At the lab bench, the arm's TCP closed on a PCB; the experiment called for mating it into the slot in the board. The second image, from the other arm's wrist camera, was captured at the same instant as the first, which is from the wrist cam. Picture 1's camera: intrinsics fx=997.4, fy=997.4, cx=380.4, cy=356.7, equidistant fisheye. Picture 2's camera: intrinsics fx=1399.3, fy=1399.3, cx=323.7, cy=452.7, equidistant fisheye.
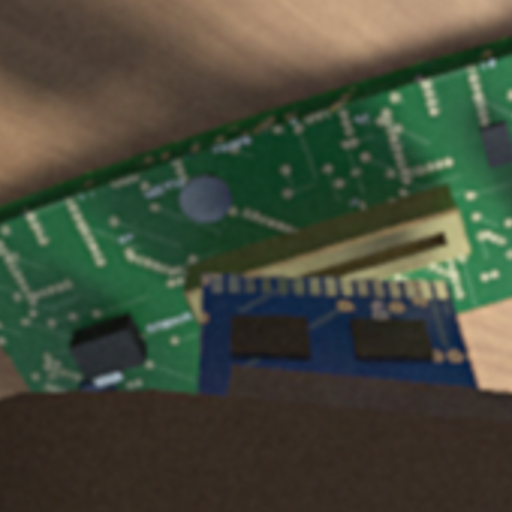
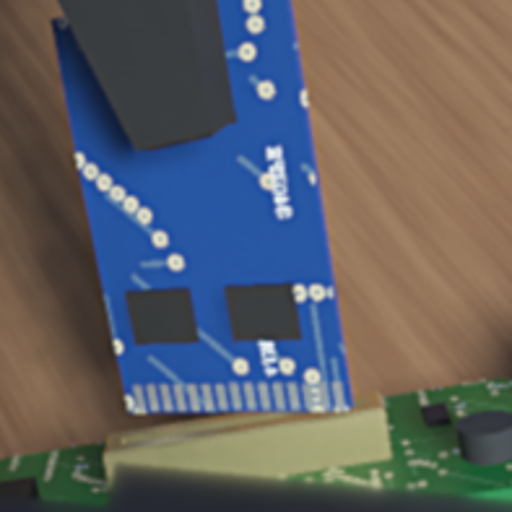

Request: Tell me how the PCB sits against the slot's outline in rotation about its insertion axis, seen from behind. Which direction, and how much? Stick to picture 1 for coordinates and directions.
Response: Clockwise, 22.7 degrees
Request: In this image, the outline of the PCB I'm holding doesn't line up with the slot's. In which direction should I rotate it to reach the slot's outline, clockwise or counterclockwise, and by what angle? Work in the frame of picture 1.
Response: Counterclockwise, 22.7°.
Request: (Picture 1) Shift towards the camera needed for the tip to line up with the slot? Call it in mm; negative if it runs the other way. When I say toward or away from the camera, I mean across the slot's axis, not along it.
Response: 0.0
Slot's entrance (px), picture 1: (327, 274)
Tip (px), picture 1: (325, 282)
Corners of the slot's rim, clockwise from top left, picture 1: (207, 304), (444, 230), (448, 245), (213, 317)
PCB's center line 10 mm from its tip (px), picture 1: (332, 329)
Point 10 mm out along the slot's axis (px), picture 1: (333, 320)
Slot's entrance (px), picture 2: (242, 421)
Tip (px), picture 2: (238, 410)
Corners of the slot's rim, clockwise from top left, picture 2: (123, 437), (362, 398), (364, 404), (121, 444)
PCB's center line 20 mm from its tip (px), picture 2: (211, 262)
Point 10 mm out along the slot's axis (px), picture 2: (229, 349)
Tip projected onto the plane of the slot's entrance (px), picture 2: (240, 421)
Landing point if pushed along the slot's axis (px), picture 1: (324, 275)
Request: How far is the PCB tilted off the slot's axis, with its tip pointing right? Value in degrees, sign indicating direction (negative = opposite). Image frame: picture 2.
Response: 0.1
